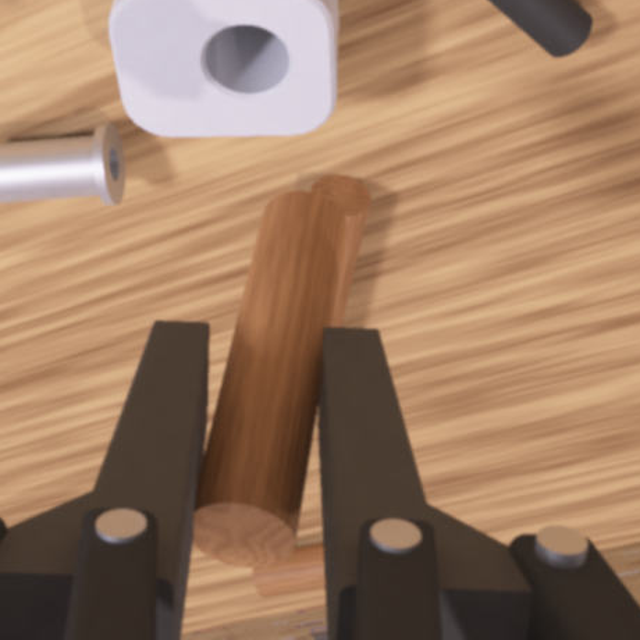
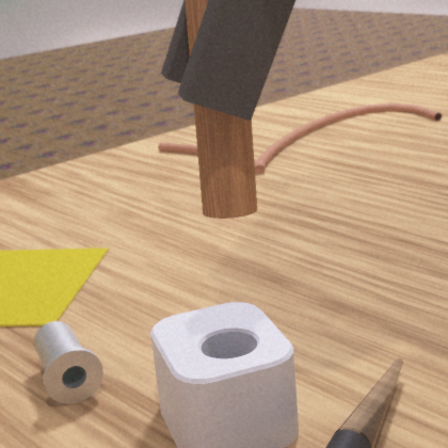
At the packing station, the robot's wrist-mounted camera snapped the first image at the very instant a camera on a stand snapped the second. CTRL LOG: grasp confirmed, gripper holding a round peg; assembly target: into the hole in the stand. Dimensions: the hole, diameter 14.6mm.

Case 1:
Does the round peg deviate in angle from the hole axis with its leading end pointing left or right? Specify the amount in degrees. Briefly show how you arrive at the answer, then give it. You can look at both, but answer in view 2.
Leading end at [230, 211]
20 mm back along its center line: [223, 124]
If it were straight, that would be at [222, 126]
The difference has a component of 1.2 px right
At about 4.49 px/mm, that's 1.2 / 4.49 = 0.3 mm
Its tail end leans asin(0.3 / 20) = 1° that way, so its leading end points left
Answer: Left, 1°
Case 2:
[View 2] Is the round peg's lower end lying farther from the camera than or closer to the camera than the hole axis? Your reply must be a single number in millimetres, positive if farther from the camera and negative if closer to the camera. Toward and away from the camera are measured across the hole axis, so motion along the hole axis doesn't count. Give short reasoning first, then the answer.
View 2: leading end at [230, 211], hole at [228, 342]
View 1: leading end at [304, 223], hole at [246, 62]
Let g be the gap along the axis, d the offset away from view 2's camera, and s the offset to the right in view 2
s ≈ 3.2 mm
In view 2 it looks 29.6 mm out along the axis: 0.88 g + 0.48 d = 29.6
In view 1 it looks 11.1 mm across the axis (right is positive): -0.99 d + 0.11 s = 11.1
Solving: g = 39.6 mm, d = -10.9 mm
Answer: -10.9
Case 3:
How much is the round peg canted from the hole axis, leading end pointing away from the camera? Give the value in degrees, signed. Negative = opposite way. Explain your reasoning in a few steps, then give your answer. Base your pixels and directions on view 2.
Leading end at [230, 211]
20 mm back along its center line: [223, 124]
If it were straight, that would be at [222, 126]
The difference has a component of 2.3 px farther from the camera
At about 1.1 px/mm, that's 2.3 / 1.1 = 2.1 mm
Its tail end leans asin(2.1 / 20) = 6° that way, so its leading end points closer to the camera
Answer: -6
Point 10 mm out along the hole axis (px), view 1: [242, 98]
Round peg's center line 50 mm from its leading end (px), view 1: [246, 507]
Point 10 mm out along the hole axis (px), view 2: [225, 307]
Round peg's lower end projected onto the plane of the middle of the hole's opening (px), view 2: [243, 363]
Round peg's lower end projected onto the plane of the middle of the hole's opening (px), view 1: [313, 61]
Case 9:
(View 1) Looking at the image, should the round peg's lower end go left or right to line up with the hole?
Left
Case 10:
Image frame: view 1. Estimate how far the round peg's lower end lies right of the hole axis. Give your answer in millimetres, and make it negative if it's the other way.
11.2
